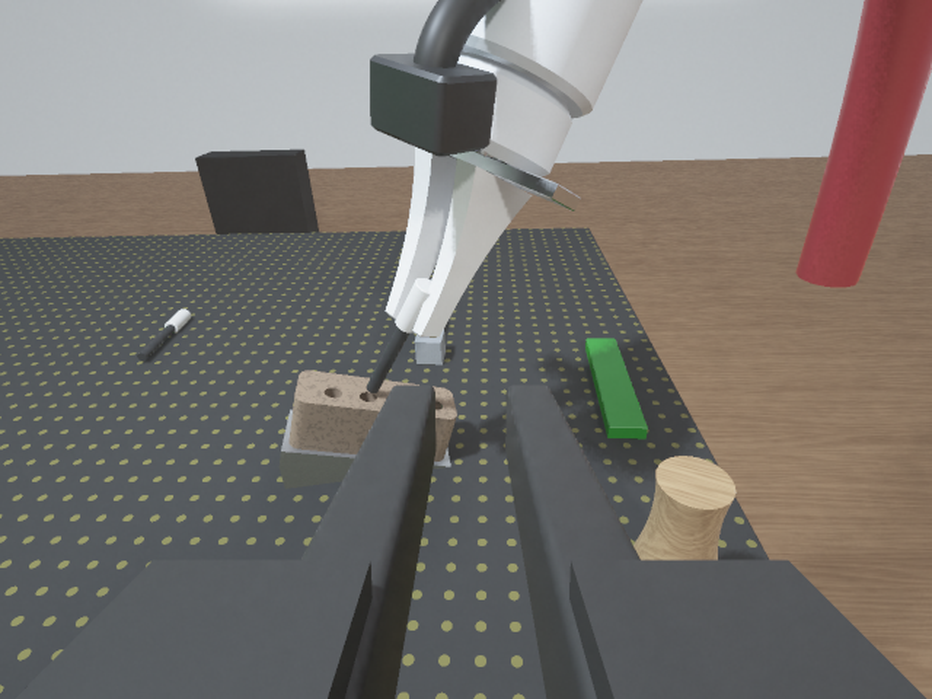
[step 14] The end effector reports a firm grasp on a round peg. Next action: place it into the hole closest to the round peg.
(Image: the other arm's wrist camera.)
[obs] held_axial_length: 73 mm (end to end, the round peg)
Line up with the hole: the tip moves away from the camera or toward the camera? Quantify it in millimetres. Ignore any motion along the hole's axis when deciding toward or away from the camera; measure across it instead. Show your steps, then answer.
Tip at (372, 388), hole at (368, 397)
Gap along the axis ≈ 3.4 mm
Pushed straight in, it lands at (371, 393)
Its miss has a component of 3.8 px away from the camera
Scale that way ≈ 1.05 px/mm
Offset = 3.8 / 1.05 = 3.6 mm
Answer: toward, 3.6 mm

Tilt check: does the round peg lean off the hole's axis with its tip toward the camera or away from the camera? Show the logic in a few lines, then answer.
If it were straight, the round peg would be seen about 57° from end-on
It's seen about 45° from end-on
Its rear end leans 57 - 45 = 12° toward the camera, so its tip points away from the camera
Answer: away

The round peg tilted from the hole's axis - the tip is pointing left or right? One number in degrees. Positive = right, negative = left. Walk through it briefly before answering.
Tip at (372, 388)
50 mm back along its center line: (407, 322)
If it were straight, that would be at (389, 304)
The difference has a component of 20.6 px right
At about 2.09 px/mm, that's 20.6 / 2.09 = 9.9 mm
Its rear end leans asin(9.9 / 50) = 11° that way, so its tip points left
Answer: -11
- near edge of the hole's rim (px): (367, 401)
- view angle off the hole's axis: 56°
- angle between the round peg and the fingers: 22°
